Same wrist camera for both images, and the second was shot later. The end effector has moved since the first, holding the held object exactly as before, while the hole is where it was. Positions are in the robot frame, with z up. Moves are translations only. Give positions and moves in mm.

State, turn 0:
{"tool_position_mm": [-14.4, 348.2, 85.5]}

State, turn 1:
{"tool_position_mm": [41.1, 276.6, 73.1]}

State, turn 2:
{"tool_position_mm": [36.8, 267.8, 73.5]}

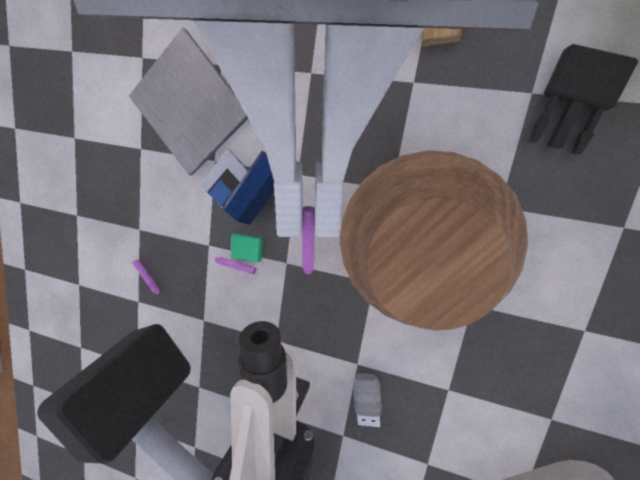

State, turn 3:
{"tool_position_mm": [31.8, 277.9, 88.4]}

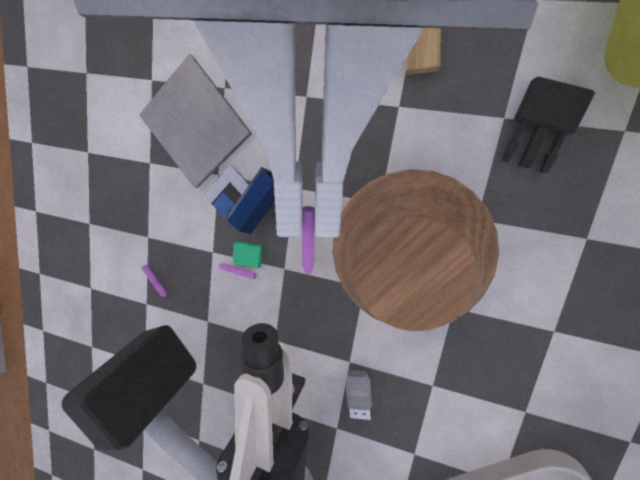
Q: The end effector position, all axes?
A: [31.8, 277.9, 88.4]
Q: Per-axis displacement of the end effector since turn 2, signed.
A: [-5.0, 10.1, 14.9]
